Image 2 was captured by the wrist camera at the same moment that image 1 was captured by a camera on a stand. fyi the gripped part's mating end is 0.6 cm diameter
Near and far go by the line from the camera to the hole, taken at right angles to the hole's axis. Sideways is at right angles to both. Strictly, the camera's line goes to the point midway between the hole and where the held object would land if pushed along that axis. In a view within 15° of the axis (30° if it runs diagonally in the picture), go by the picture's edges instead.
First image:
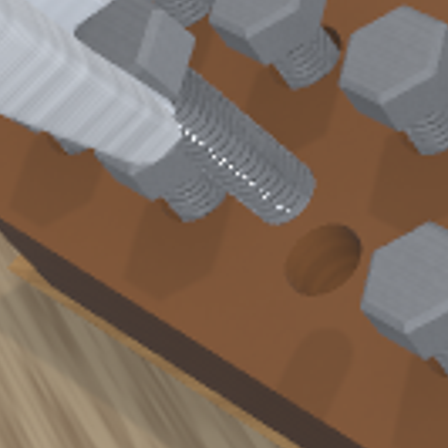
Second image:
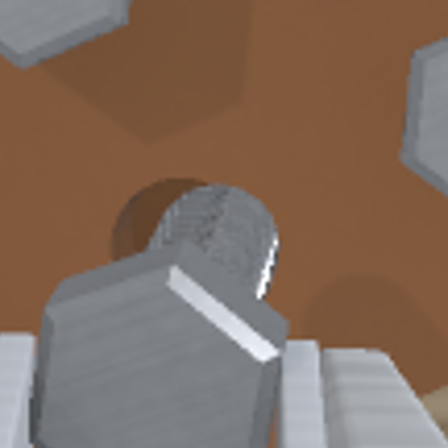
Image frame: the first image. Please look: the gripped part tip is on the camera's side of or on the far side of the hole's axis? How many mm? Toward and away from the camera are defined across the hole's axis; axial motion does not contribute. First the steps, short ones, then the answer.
Leading end at (287, 195), hole at (323, 259)
Gap along the axis ≈ 12.0 mm
Pushed straight in, it lands at (346, 270)
Its miss has a component of 23.2 px towards the camera
Scale that way ≈ 8.41 px/mm
Offset = 23.2 / 8.41 = 2.8 mm
=> 2.8 mm to the camera's side
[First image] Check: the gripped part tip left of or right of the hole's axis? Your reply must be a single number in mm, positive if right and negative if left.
1.0
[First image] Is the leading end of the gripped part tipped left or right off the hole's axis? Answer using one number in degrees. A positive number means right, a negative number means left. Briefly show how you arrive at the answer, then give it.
Leading end at (287, 195)
20 mm back along its center line: (139, 72)
If it were straight, that would be at (178, 55)
The difference has a component of 40.9 px left
At about 12.68 px/mm, that's 40.9 / 12.68 = 3.2 mm
Its back end leans asin(3.2 / 20) = 9° that way, so its leading end points right
=> 9
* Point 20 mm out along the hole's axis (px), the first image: (221, 131)
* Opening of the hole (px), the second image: (181, 248)
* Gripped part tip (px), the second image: (219, 242)
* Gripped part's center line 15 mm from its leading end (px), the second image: (179, 331)
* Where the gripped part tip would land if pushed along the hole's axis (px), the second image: (230, 223)
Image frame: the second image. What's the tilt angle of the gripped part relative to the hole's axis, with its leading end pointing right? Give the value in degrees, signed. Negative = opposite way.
4
